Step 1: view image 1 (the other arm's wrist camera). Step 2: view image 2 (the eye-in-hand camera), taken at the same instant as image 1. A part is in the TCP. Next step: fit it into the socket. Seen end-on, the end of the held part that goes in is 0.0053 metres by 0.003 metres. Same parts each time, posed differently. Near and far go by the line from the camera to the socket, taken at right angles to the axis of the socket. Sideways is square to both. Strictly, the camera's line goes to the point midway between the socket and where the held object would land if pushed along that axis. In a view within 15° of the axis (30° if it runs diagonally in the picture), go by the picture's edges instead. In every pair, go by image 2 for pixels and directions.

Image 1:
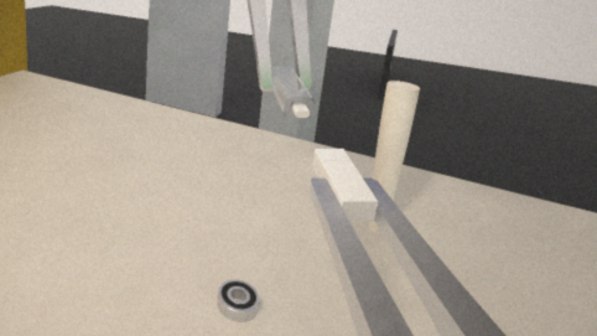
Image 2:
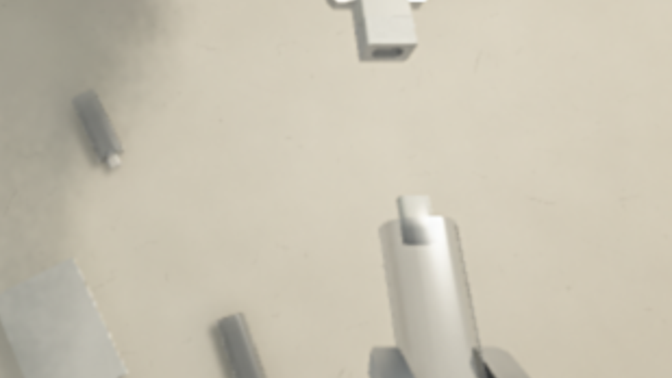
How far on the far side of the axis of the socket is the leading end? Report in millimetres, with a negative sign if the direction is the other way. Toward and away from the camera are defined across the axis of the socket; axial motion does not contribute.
0.0

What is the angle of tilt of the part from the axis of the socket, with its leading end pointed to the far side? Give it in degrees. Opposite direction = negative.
0

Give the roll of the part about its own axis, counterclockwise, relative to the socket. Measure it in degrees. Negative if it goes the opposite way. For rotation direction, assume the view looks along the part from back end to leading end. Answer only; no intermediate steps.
0

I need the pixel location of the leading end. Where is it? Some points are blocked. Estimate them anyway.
(412, 197)

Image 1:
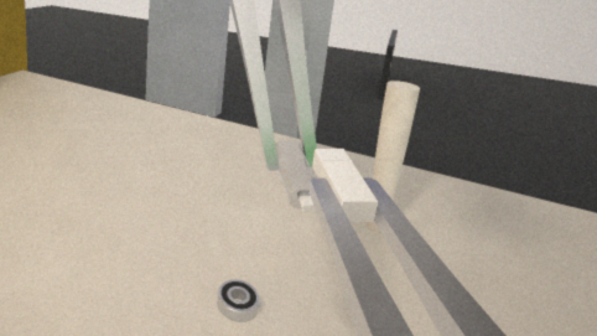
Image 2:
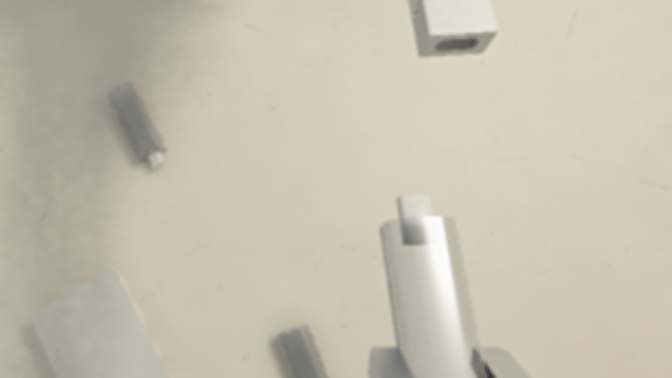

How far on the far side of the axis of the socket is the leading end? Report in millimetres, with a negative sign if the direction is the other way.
29.1

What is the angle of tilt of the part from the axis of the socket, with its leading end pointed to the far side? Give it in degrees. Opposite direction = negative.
2

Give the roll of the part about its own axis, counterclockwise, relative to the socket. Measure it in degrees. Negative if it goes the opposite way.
-1

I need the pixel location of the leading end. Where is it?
(412, 197)
